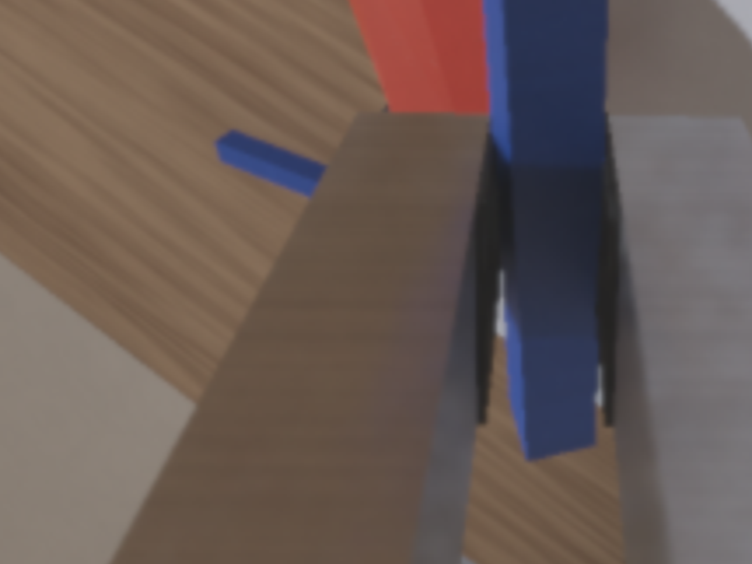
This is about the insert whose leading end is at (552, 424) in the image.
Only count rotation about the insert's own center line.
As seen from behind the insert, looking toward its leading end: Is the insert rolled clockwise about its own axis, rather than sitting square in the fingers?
no
